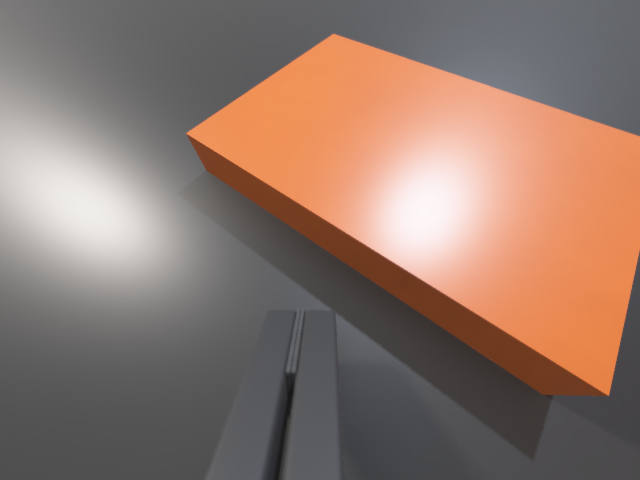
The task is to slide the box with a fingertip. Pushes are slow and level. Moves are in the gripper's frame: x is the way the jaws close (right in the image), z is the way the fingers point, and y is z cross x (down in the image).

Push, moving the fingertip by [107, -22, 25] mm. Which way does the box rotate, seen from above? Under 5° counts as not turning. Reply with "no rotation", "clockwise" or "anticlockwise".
anticlockwise

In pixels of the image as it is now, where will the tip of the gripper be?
[544, 251]

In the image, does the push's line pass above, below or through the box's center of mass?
Below it

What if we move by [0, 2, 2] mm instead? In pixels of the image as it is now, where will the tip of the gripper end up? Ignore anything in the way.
[301, 326]

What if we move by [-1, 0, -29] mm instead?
[288, 390]

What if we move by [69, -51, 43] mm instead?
[448, 182]

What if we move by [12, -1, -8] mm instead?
[333, 338]
